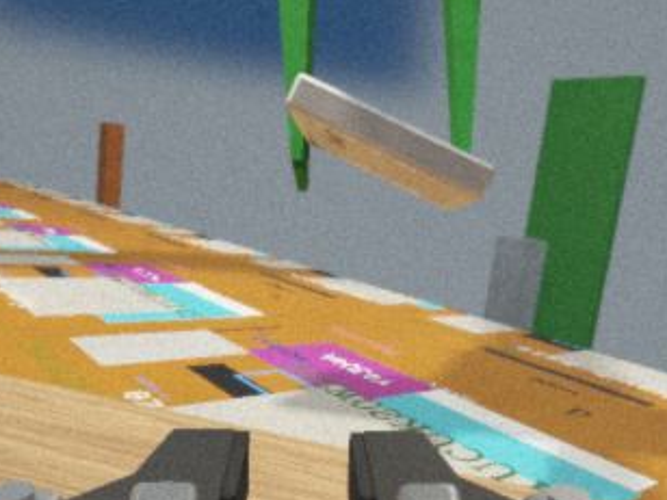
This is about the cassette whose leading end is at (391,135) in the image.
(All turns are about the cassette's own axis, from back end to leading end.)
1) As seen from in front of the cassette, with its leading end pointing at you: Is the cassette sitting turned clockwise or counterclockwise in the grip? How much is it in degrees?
Clockwise, 26°
